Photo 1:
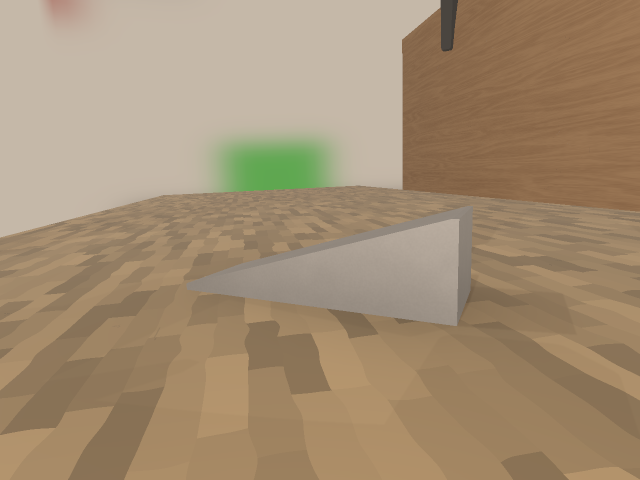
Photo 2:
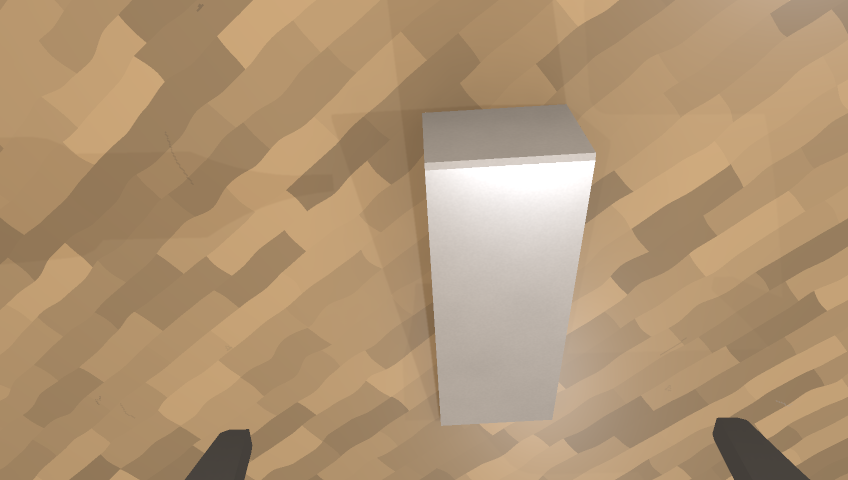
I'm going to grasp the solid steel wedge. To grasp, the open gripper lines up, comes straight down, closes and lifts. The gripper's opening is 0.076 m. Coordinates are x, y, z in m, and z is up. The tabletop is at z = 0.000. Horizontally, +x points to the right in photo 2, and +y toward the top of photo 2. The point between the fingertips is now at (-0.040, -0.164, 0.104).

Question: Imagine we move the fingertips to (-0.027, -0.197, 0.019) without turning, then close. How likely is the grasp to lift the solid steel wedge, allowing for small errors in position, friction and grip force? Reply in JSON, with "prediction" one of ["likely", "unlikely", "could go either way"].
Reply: {"prediction": "likely"}

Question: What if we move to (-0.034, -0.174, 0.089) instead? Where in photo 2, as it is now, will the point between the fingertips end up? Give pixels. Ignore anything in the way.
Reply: (506, 408)

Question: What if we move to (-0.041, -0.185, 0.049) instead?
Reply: (455, 326)
